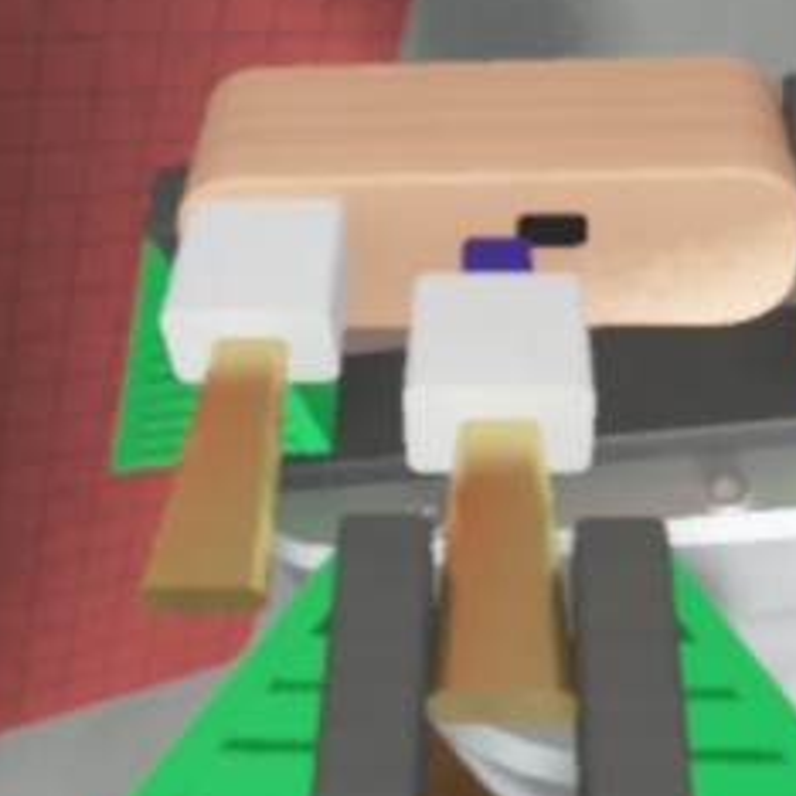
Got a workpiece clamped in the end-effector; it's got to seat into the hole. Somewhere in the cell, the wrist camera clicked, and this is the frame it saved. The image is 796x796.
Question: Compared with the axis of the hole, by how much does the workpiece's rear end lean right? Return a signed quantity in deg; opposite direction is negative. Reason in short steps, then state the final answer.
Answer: Leading end at (497, 253)
30 mm back along its center line: (500, 524)
If it were straight, that would be at (493, 561)
The difference has a component of 8.4 px right
At about 14.94 px/mm, that's 8.4 / 14.94 = 0.6 mm
Its rear end leans asin(0.6 / 30) = 1° that way, so its leading end points left
Answer: 1
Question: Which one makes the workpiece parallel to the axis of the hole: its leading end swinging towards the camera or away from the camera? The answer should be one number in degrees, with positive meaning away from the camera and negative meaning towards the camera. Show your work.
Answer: If it were straight, the workpiece would be seen about 44° from end-on
It's seen about 37° from end-on
Its rear end leans 44 - 37 = 7° towards the camera, so its leading end points away from the camera
Answer: -7
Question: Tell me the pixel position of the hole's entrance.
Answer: (552, 230)
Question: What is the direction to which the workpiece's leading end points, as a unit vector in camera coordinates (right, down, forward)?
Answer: [0.02, -0.59, 0.81]
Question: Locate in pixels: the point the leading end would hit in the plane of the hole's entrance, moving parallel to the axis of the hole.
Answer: (497, 234)
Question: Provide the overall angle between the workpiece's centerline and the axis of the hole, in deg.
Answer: 8
